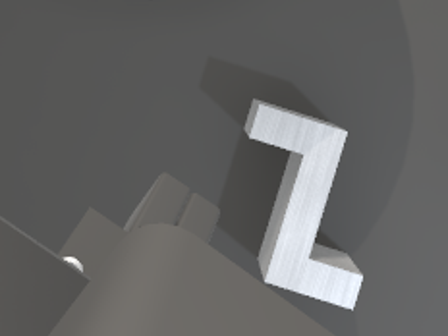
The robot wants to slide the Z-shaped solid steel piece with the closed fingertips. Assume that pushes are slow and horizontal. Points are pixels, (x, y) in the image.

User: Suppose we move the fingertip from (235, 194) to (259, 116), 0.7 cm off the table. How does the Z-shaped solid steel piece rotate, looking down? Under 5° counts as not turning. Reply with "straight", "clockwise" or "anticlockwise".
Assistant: clockwise

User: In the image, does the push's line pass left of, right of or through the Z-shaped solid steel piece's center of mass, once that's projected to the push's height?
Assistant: Left of it

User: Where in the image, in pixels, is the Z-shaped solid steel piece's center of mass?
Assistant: (300, 198)

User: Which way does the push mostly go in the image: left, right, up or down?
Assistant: up
